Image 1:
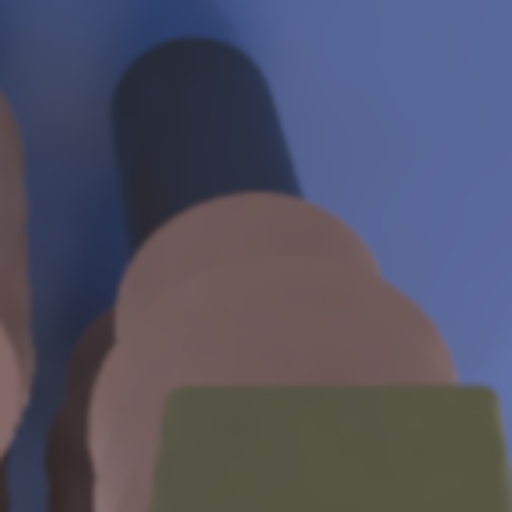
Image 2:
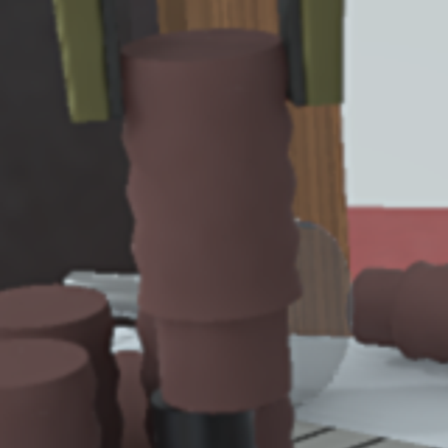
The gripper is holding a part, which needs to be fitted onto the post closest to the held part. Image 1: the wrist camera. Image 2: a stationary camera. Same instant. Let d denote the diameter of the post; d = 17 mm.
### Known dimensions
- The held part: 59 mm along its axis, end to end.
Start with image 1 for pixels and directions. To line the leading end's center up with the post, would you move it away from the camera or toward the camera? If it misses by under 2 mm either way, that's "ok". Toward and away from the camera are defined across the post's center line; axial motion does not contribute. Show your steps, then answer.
Image 1: leading end at (251, 315), post at (246, 360)
Image 2: leading end at (227, 391), post at (201, 394)
Let g be the gap along the axis, d the offset away from image 1's camera, and s the offset to the right in image 1
s ≈ 1.2 mm
In image 1 it looks -3.5 mm out along the axis: 0.5 g + 0.86 d - 0.01 s = -3.5
In image 2 it looks 0.3 mm out along the axis: 0.94 g - 0.07 d - 0.33 s = 0.3
Solving: g = 0.4 mm, d = -4.3 mm
=> Away
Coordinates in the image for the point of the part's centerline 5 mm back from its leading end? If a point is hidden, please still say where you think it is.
(258, 345)
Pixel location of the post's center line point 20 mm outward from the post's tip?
(275, 493)
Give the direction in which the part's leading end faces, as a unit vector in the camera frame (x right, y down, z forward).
[-0.14, -0.52, 0.84]
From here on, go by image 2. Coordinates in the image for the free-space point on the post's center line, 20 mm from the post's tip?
(192, 281)
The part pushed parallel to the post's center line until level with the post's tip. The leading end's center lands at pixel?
(227, 393)
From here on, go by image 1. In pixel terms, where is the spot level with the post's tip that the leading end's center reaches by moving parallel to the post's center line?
(251, 313)
